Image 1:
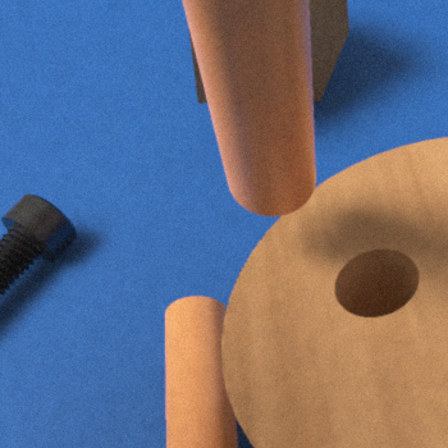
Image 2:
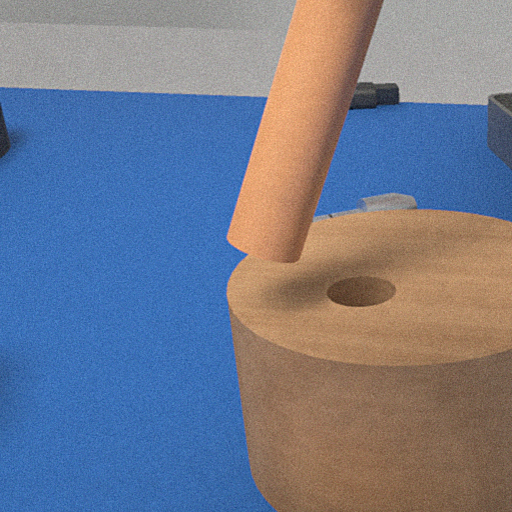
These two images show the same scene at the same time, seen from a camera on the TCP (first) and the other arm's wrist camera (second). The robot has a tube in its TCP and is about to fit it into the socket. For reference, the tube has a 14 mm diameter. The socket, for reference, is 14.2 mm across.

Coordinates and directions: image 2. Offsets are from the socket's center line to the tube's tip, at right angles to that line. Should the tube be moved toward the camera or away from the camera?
away from the camera
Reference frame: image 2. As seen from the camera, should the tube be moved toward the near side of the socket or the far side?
far
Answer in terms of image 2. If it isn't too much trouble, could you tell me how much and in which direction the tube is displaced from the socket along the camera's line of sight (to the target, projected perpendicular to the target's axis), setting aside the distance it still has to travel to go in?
6 mm toward the camera
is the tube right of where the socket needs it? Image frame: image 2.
no
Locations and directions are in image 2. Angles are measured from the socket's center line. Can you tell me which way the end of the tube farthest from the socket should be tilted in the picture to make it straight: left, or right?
Left
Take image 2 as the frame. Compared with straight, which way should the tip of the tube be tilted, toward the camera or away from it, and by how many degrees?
Away from the camera, 5°
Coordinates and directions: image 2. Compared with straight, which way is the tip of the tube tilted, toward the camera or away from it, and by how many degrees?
Toward the camera, 5°
